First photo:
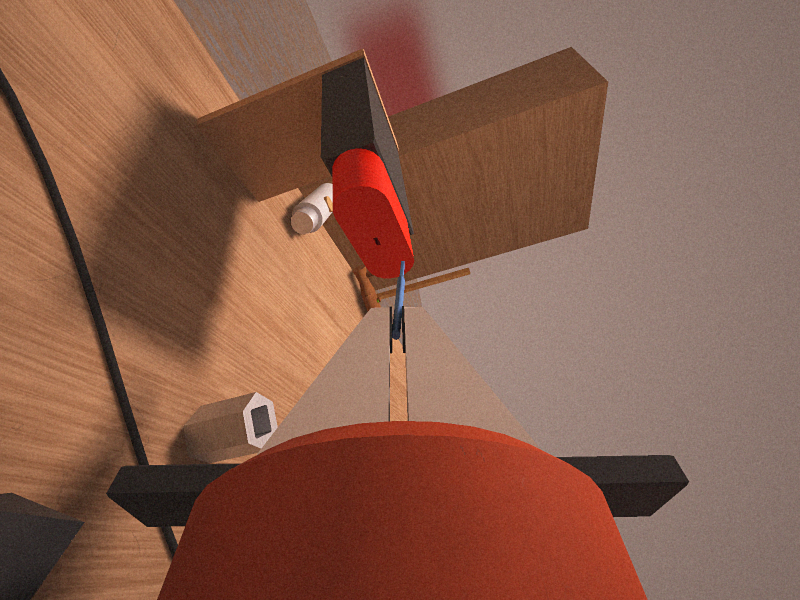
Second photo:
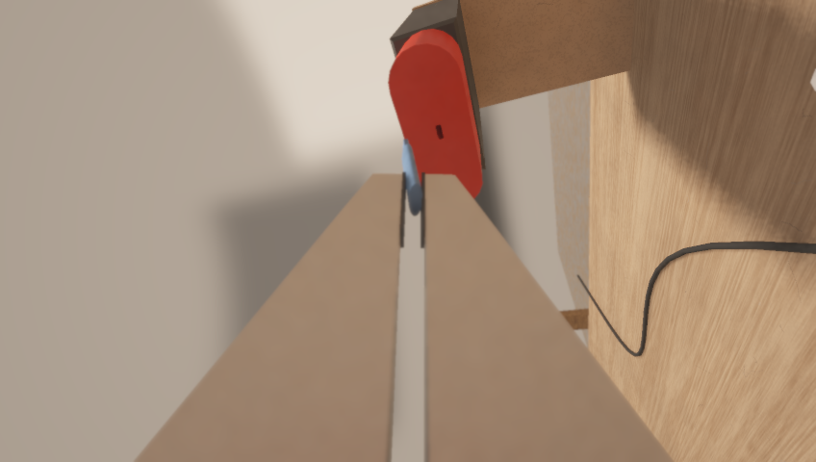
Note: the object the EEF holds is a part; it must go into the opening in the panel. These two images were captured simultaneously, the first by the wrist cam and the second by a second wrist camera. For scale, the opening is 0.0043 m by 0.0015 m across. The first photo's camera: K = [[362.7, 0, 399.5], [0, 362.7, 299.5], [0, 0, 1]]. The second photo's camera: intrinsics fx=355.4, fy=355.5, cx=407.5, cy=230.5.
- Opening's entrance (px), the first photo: (377, 241)
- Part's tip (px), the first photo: (402, 264)
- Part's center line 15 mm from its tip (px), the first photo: (399, 300)
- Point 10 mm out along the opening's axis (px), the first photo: (379, 262)
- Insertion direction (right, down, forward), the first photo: [-0.12, -0.81, 0.58]
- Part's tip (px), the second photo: (405, 146)
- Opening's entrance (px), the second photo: (439, 132)
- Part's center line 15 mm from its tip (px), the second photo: (410, 171)
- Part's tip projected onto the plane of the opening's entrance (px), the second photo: (410, 128)
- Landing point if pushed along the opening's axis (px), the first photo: (399, 241)
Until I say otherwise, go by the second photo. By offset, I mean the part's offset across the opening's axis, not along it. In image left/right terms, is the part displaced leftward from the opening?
Yes
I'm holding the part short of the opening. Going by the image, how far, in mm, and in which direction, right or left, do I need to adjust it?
8.2 mm, right
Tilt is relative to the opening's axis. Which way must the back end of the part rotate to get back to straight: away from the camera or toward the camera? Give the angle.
Away from the camera, 6°
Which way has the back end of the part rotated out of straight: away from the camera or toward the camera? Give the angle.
Toward the camera, 6°
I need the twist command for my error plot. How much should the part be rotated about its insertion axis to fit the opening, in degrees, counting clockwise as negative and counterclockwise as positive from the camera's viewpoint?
18°
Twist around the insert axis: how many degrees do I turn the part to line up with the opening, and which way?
18°, counterclockwise
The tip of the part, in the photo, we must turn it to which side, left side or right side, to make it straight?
right
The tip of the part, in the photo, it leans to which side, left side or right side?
left
